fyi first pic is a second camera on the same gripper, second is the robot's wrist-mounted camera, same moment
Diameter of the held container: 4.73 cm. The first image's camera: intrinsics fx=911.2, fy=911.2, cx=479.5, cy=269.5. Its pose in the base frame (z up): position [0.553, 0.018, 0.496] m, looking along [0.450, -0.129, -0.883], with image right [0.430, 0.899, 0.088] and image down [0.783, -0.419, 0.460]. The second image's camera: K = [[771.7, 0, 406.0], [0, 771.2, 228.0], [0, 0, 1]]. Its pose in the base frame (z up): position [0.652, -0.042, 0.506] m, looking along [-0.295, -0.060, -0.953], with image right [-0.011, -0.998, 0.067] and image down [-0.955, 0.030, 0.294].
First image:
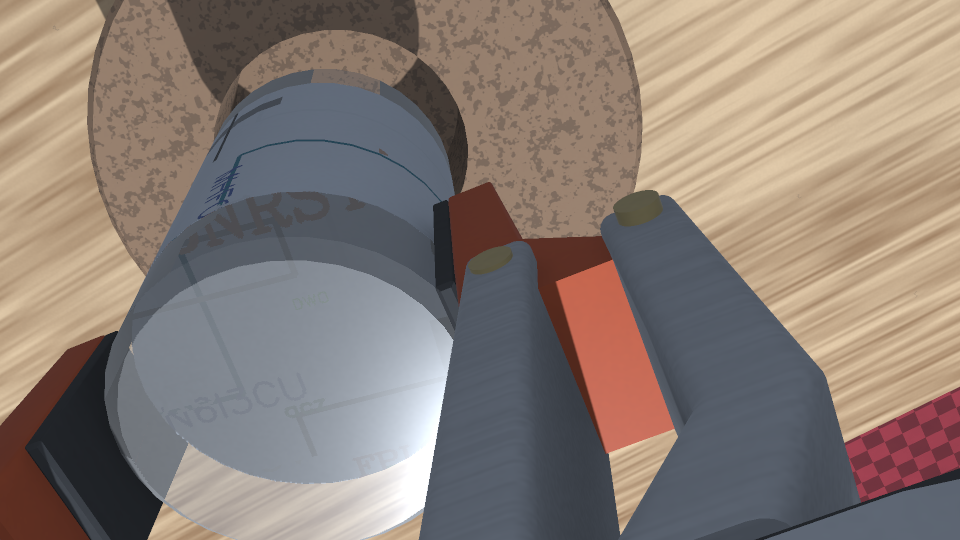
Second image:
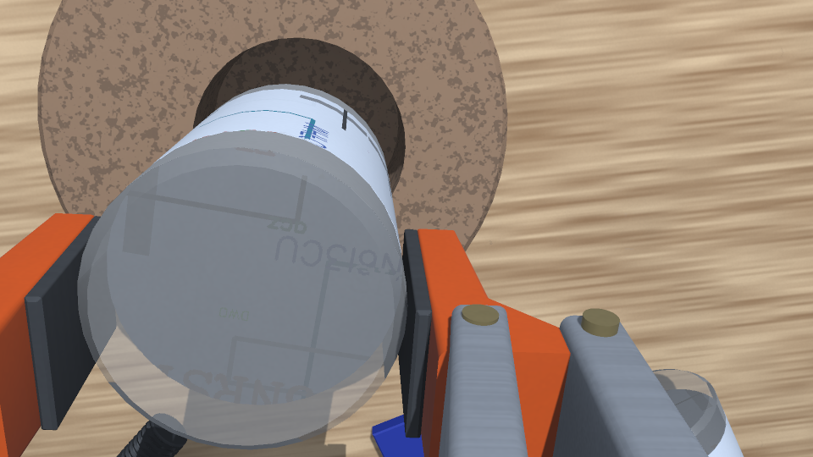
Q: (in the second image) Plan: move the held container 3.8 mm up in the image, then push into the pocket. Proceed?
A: Yes. It's already straight, so go ahead.
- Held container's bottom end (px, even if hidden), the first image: (332, 184)
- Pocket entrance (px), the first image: (342, 156)
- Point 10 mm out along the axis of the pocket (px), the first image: (340, 172)
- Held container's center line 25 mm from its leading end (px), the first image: (324, 237)
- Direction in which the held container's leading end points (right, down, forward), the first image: [-0.09, -0.46, 0.89]
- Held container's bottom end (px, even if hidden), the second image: (288, 183)
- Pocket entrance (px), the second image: (300, 146)
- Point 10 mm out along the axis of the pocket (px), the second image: (297, 153)
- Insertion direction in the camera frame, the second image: [-0.07, -0.29, 0.95]
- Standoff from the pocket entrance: 26.0 mm
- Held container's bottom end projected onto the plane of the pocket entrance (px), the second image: (296, 160)
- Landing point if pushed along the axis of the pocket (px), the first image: (338, 140)
